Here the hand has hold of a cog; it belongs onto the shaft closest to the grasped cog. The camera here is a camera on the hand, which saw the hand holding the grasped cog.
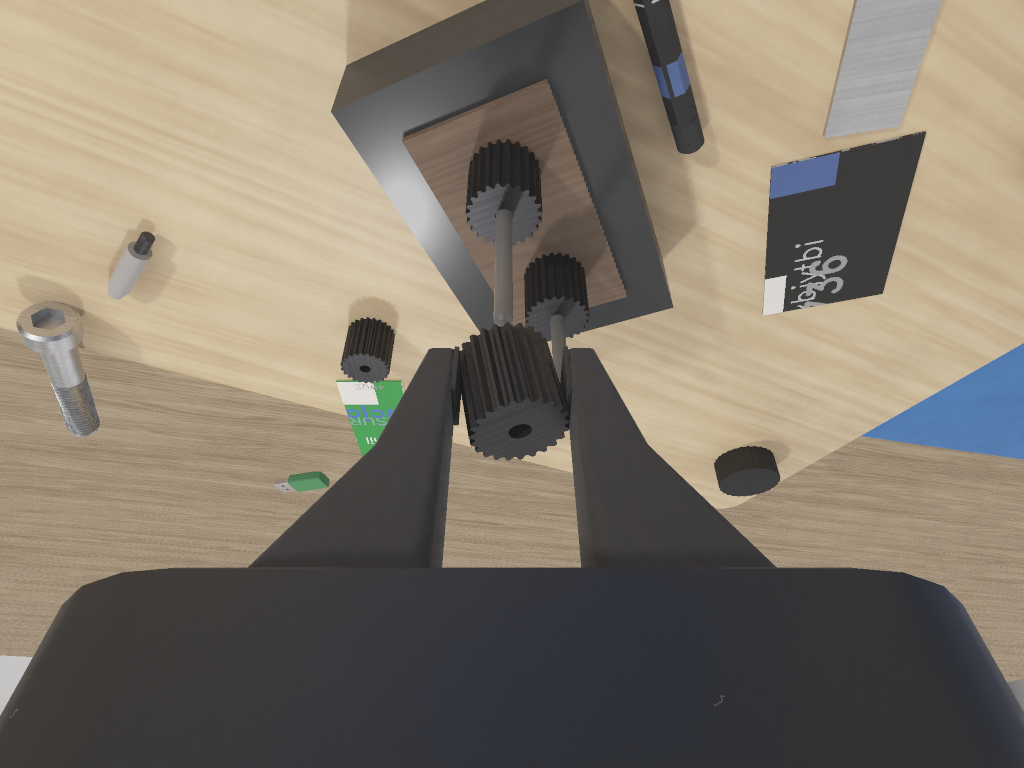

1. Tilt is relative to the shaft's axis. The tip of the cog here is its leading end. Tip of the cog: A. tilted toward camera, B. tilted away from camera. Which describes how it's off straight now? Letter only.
B
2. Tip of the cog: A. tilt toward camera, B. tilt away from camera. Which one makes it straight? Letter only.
A
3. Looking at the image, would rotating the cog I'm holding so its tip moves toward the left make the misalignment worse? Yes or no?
Yes
